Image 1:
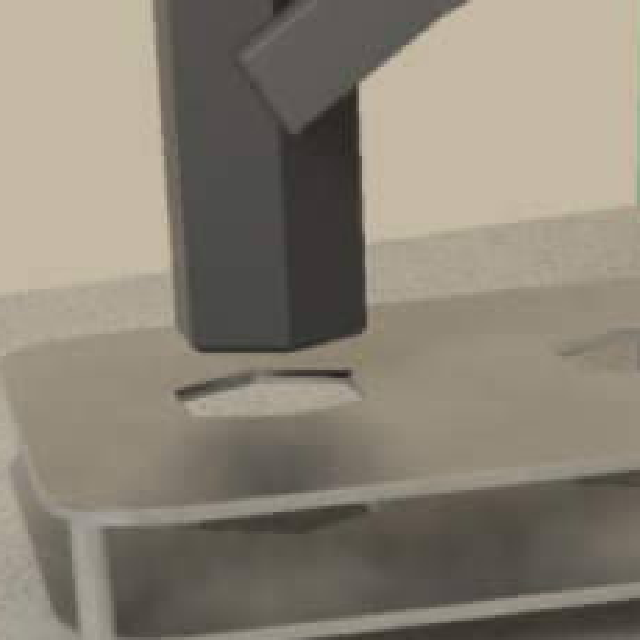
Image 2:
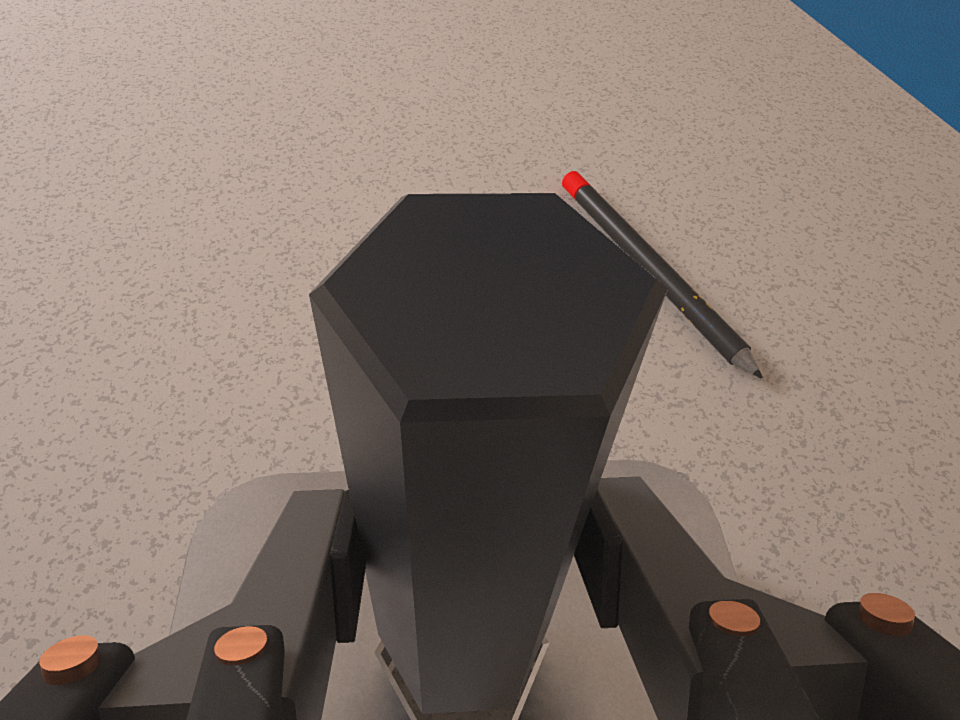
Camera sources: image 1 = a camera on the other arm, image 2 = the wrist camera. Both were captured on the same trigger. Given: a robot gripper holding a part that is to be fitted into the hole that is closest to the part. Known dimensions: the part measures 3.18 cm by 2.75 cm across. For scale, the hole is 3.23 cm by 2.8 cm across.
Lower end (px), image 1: [270, 335]
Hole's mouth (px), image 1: [273, 392]
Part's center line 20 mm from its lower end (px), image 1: [263, 204]
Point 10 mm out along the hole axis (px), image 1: [269, 329]
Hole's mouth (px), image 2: [462, 647]
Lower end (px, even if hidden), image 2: [464, 632]
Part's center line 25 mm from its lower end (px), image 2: [468, 578]
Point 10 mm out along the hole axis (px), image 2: [463, 630]
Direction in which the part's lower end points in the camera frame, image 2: [-0.04, 0.65, 0.76]
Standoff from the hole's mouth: 9.0 mm
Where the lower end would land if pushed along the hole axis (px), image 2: [463, 647]
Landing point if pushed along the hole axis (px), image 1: [273, 392]

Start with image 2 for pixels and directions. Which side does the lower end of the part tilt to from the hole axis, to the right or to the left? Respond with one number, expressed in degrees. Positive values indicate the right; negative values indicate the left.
-1

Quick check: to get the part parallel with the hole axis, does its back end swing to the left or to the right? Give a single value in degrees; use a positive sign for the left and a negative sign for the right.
+1
